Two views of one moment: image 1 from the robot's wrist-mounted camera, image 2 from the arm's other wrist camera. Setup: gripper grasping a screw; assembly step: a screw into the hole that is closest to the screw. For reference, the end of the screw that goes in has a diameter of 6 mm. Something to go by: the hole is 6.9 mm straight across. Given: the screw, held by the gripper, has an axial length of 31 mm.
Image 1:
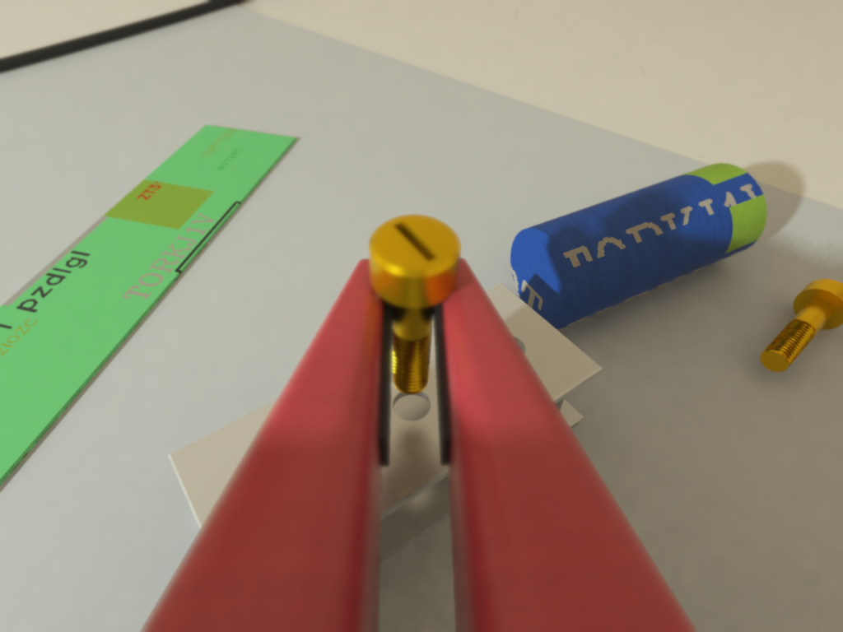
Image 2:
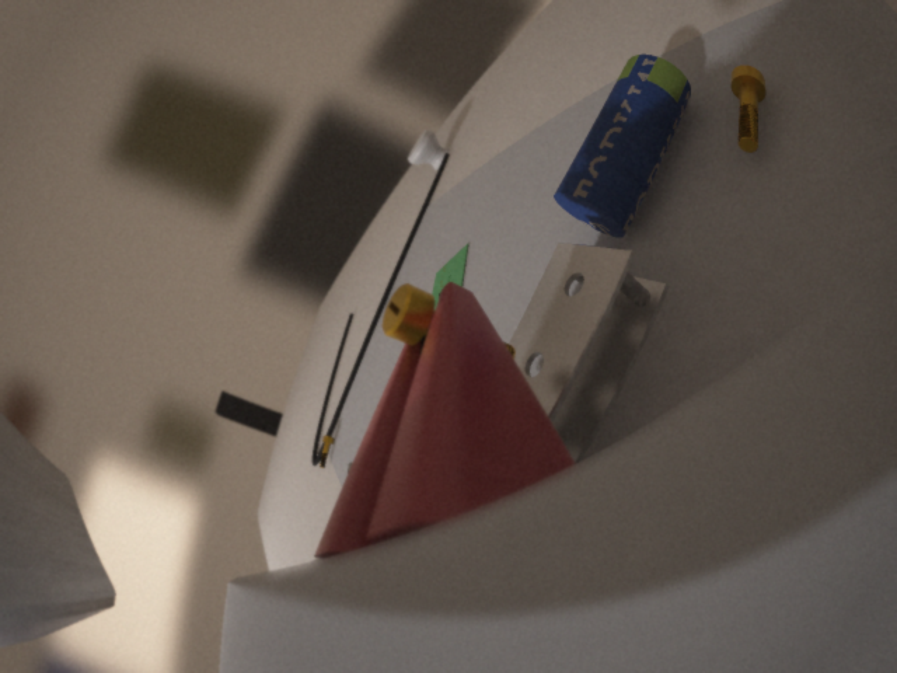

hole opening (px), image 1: (411, 404)
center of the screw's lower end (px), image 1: (410, 380)
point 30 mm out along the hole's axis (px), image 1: (409, 281)
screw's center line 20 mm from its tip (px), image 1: (413, 298)
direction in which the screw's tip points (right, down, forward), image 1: [-0.03, 0.65, 0.76]
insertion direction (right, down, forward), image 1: [0.00, 0.69, 0.72]
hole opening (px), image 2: (534, 364)
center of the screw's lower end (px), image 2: (507, 357)
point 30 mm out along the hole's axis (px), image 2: (433, 318)
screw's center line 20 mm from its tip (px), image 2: (438, 327)
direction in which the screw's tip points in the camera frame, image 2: [0.82, 0.34, 0.46]
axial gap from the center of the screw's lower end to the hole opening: 9 mm
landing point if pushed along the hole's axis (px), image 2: (534, 369)
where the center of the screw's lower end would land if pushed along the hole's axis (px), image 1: (411, 411)
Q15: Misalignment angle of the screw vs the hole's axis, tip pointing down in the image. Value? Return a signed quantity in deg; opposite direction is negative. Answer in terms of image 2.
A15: -1
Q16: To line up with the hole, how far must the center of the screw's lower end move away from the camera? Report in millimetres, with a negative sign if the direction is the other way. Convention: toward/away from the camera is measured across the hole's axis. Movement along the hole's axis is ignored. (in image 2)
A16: 1
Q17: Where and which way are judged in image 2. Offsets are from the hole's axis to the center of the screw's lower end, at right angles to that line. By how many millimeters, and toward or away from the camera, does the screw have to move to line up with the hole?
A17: 1 mm away from the camera.
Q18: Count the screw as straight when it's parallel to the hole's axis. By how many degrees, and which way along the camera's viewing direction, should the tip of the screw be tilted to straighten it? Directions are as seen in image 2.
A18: 4° toward the camera
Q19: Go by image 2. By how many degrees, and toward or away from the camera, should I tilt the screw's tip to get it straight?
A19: 4 degrees, toward the camera.
